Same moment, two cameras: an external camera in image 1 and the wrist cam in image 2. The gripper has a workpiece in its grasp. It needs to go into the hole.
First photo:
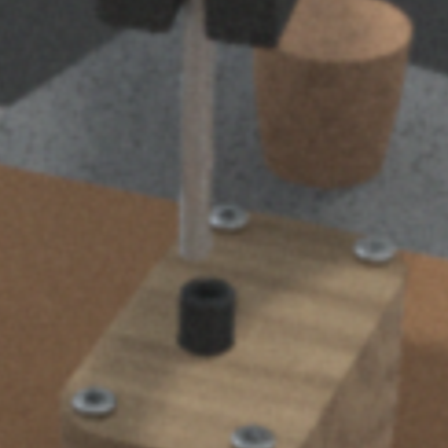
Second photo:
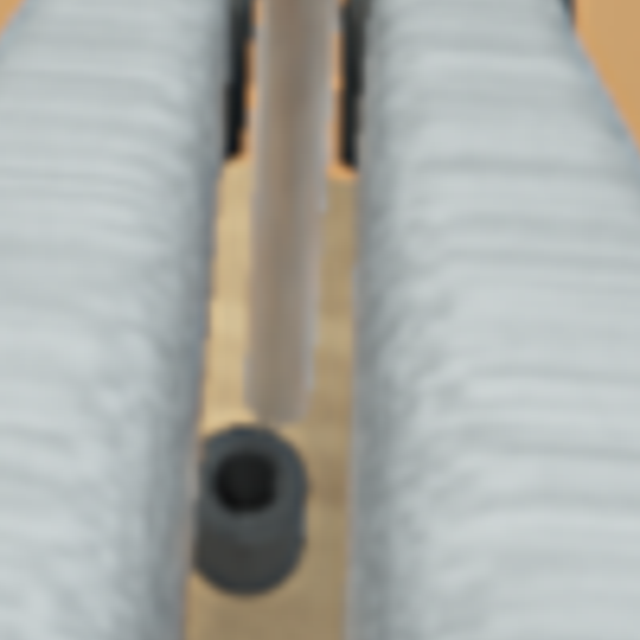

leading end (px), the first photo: (194, 251)
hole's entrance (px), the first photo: (208, 290)
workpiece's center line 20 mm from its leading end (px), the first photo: (197, 125)
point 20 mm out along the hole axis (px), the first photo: (214, 159)
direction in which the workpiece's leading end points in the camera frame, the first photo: [0.04, 0.82, 0.58]
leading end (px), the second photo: (277, 397)
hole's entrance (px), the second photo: (246, 479)
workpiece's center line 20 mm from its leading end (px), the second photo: (288, 187)
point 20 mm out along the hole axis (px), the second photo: (252, 314)
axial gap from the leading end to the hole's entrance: 6.8 mm
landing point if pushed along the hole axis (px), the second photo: (274, 450)
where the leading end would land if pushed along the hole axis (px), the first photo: (192, 295)

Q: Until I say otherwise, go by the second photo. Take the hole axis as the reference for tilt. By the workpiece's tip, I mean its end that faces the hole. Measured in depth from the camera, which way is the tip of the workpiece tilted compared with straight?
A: Toward the camera

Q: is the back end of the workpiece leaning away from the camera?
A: yes

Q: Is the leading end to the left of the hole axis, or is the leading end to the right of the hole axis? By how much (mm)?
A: 1.6 mm right

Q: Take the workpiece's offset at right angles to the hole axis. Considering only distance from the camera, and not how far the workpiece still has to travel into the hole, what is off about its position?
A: It is too far from the camera

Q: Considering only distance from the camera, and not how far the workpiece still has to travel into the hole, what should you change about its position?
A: Move it closer to the camera
